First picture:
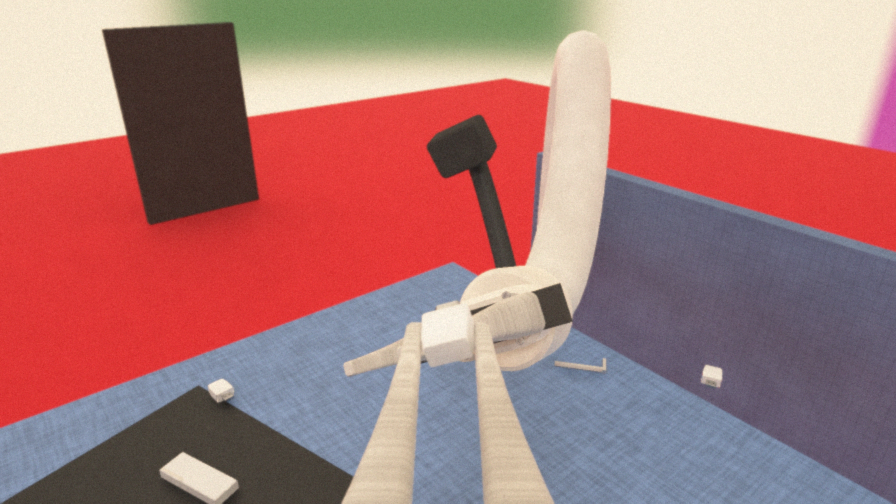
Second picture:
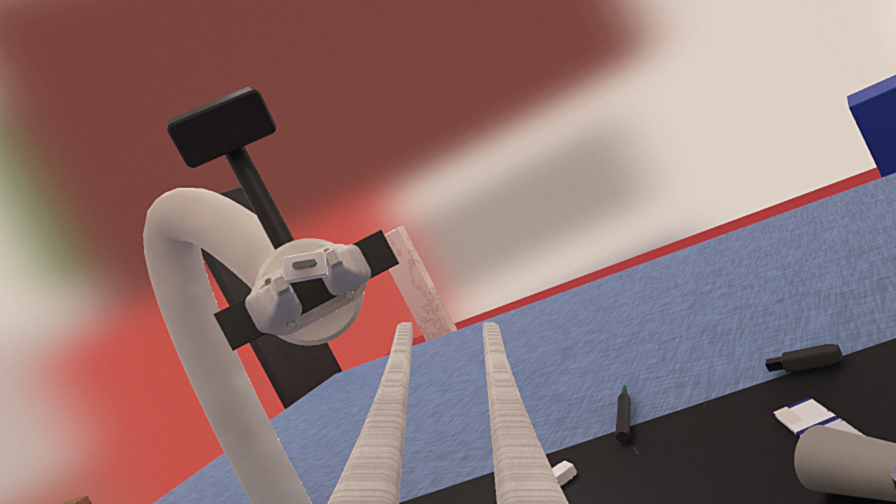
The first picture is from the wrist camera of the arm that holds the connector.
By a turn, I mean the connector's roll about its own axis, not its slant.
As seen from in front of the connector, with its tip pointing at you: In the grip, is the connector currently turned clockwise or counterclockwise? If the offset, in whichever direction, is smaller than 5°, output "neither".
Clockwise

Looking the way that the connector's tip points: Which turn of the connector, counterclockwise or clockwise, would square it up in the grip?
Clockwise

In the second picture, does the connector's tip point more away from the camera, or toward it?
Toward
